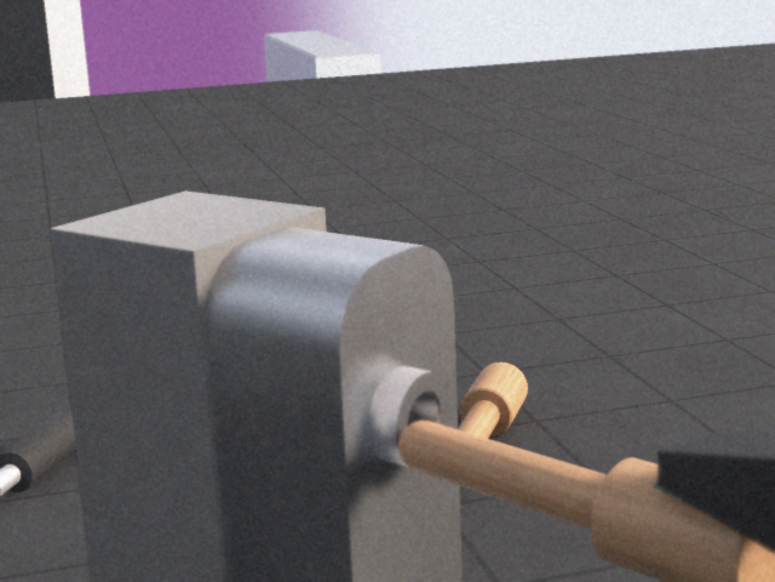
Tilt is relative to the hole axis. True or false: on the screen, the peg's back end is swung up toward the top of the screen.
False
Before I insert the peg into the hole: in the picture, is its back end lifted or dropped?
Dropped
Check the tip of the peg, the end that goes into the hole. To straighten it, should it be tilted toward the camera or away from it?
Toward the camera
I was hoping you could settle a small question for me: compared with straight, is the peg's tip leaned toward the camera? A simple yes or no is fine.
No
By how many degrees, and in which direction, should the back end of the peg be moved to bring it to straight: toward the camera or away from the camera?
6°, away from the camera
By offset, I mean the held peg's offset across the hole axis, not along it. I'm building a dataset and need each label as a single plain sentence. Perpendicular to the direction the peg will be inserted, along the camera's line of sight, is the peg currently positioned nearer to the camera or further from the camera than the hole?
It is positioned nearer to the camera.
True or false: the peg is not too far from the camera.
True
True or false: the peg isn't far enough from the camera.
True
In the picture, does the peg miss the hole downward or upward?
It misses downward in the picture.
